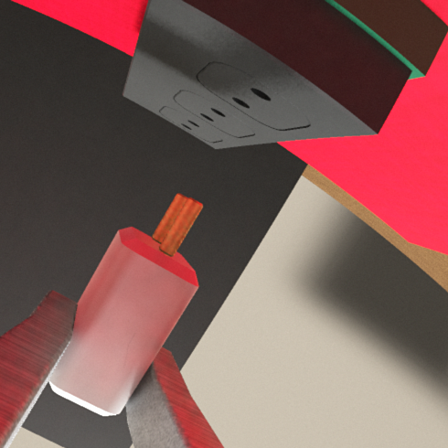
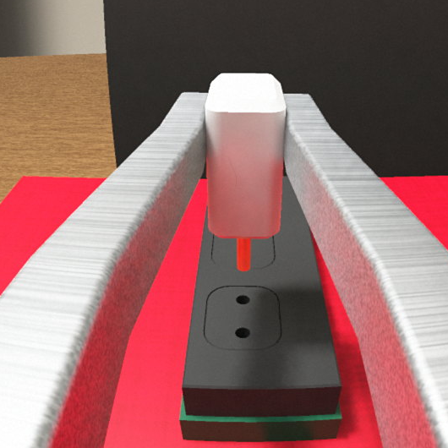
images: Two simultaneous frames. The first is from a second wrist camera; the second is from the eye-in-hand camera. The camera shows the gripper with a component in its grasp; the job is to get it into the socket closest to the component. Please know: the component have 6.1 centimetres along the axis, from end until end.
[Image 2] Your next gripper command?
It's lined up and straight, so guide it straight in.
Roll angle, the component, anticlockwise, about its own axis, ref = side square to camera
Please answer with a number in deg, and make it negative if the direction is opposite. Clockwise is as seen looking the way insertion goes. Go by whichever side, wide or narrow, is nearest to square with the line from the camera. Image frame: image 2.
0.0
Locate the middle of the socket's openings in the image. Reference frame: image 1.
[250, 98]
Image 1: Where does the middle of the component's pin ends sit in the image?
[190, 198]
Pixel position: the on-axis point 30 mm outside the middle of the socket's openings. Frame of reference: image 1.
[195, 191]
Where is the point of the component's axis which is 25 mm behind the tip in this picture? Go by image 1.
[143, 277]
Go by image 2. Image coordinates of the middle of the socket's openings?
[242, 315]
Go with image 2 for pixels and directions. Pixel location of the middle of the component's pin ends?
[243, 251]
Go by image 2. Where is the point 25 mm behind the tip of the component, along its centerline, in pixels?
[244, 190]
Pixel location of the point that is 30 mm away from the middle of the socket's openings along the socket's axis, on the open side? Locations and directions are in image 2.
[243, 256]
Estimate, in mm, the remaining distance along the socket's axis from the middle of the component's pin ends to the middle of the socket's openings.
32.2 mm
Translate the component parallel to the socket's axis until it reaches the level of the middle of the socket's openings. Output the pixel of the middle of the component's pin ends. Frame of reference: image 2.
[243, 315]
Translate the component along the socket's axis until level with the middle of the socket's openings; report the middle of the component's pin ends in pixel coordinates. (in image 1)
[249, 98]
